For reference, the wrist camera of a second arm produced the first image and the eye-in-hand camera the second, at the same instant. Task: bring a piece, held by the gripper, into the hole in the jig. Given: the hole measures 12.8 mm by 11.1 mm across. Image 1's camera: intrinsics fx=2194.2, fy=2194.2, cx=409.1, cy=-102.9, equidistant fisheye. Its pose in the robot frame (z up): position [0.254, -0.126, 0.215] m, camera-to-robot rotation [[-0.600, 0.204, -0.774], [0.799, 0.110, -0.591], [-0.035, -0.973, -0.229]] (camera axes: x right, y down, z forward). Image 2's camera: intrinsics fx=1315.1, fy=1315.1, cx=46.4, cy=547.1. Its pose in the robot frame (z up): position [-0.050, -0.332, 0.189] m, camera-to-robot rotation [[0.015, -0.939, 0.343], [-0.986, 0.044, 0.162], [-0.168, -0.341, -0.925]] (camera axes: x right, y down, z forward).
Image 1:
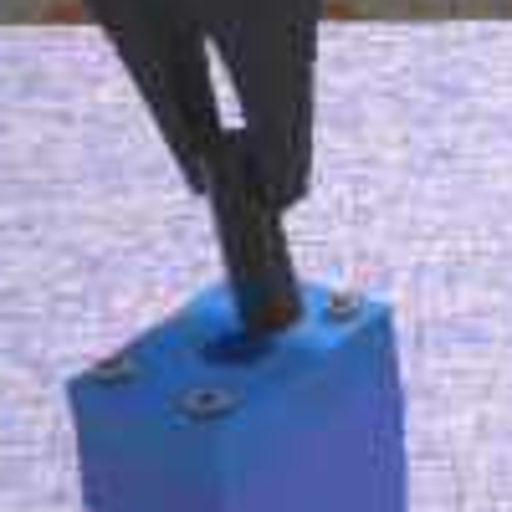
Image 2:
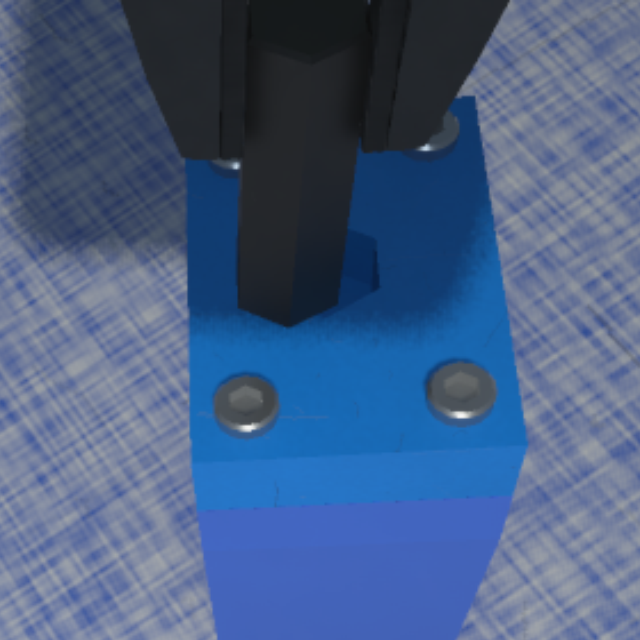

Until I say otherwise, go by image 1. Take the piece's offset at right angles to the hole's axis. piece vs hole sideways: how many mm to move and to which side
6.1 mm, left
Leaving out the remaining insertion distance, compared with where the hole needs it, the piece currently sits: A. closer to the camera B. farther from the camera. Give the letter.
B
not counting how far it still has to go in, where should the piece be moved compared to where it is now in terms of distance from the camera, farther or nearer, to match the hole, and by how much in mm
nearer, 0.8 mm
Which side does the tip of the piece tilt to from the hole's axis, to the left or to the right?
Right
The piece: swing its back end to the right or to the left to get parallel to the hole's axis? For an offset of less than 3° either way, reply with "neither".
Right
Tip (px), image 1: [272, 321]
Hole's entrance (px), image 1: [236, 348]
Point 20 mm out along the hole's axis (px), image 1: [218, 236]
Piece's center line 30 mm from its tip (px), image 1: [230, 152]
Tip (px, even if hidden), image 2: [286, 287]
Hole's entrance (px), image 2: [321, 267]
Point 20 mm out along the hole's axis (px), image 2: [326, 123]
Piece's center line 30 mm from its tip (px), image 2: [305, 33]
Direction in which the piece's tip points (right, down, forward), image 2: [0.10, 0.50, 0.86]
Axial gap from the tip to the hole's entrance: 3.4 mm
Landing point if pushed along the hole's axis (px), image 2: [286, 308]
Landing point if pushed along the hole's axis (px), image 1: [275, 339]
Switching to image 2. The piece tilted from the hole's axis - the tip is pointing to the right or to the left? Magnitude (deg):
Left, 3.2°
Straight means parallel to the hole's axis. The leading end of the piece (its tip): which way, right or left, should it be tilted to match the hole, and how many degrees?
Right, 3.2°
